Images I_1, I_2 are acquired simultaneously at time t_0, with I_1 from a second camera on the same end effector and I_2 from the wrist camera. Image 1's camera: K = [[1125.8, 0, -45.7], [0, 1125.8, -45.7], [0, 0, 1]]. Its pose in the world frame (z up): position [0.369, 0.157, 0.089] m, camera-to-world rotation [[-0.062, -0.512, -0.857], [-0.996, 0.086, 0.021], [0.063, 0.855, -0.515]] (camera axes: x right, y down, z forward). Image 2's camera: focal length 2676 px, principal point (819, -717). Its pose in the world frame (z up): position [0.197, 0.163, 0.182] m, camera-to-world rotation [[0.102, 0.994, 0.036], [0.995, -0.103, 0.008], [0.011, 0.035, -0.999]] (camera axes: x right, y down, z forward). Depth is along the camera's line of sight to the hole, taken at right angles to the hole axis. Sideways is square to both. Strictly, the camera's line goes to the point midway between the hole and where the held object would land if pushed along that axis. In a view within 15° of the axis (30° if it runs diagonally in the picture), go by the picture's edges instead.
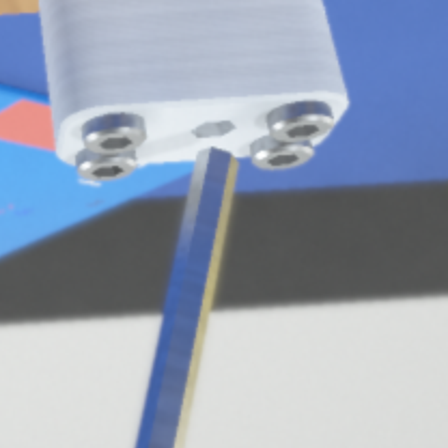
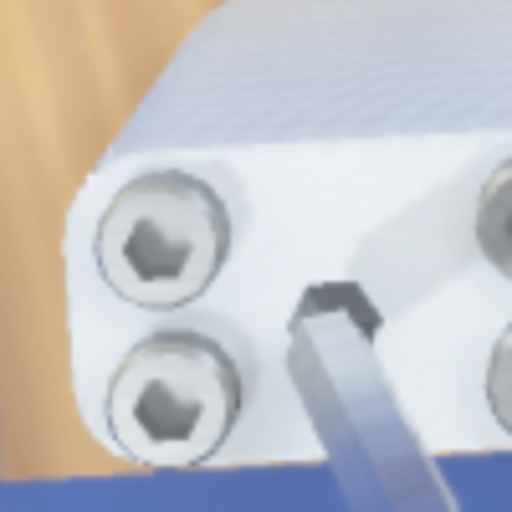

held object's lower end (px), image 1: (218, 155)
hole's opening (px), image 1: (213, 129)
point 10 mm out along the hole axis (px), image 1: (230, 219)
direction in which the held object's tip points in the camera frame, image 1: [0.30, -0.81, 0.51]
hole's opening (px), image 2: (335, 324)
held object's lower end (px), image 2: (325, 348)
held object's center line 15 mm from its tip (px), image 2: (390, 480)
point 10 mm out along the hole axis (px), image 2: (300, 412)
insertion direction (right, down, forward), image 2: [-0.01, -0.04, 1.00]
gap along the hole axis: 2.9 mm
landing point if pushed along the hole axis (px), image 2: (334, 324)
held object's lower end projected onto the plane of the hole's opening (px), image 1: (213, 129)
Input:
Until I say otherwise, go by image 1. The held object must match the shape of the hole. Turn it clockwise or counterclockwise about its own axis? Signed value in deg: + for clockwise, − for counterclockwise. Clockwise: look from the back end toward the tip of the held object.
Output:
1
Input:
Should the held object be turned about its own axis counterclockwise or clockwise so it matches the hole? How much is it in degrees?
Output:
clockwise, 1°
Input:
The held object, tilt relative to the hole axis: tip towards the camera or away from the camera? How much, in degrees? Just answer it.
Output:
away, 7°
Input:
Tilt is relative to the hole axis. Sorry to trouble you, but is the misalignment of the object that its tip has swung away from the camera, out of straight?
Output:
Yes
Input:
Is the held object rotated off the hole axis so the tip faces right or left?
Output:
right
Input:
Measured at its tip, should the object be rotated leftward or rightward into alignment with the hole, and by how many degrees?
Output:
Leftward, 20°
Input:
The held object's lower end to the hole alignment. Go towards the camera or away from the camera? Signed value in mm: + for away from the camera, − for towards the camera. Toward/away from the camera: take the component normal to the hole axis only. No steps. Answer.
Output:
0.0
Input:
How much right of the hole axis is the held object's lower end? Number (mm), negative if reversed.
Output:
0.0
